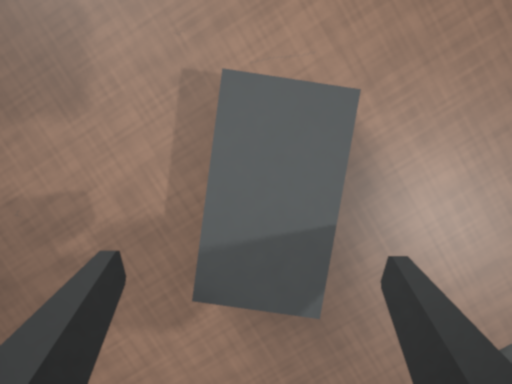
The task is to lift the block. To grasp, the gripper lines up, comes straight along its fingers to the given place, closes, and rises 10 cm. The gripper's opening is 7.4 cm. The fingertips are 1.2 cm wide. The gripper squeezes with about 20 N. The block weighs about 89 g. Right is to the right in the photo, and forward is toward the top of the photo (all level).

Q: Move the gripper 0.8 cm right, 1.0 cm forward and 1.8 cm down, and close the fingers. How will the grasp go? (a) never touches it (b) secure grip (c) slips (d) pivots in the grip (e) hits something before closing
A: b

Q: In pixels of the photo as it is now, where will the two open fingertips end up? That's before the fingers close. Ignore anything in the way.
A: [166, 216] and [388, 221]

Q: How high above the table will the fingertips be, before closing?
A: 2.7 cm
